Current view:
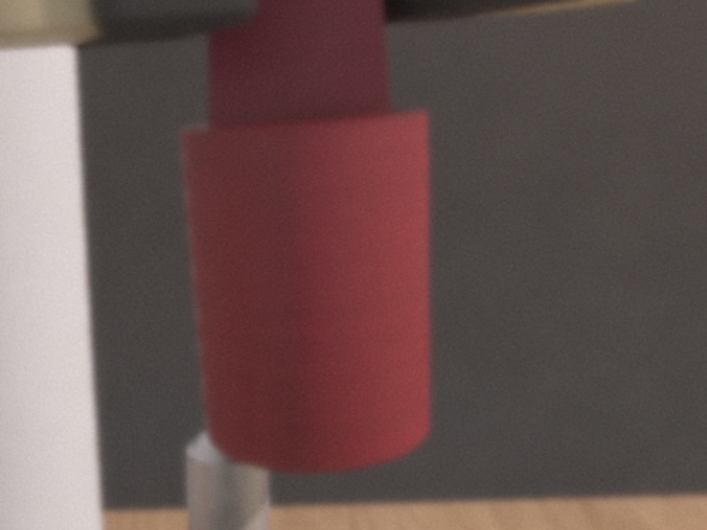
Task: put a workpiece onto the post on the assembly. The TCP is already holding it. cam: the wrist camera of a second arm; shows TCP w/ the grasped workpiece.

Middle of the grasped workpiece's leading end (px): [316, 429]
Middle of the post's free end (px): [228, 433]
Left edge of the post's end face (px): [203, 432]
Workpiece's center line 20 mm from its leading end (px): [300, 89]
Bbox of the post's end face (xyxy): [203, 424, 253, 442]
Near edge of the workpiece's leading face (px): [321, 475]
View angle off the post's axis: 70 degrees
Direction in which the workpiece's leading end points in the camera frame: [0.08, 0.94, 0.33]
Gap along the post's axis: 2.1 mm
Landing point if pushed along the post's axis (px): [315, 461]
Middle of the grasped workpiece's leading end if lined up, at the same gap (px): [228, 404]
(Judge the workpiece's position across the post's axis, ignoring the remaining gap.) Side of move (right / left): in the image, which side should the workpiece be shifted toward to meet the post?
Left
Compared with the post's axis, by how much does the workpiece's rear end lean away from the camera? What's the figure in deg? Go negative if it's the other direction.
-2
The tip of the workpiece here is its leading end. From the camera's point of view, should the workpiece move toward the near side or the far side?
Toward the far side.
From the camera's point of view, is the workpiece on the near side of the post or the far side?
The near side.
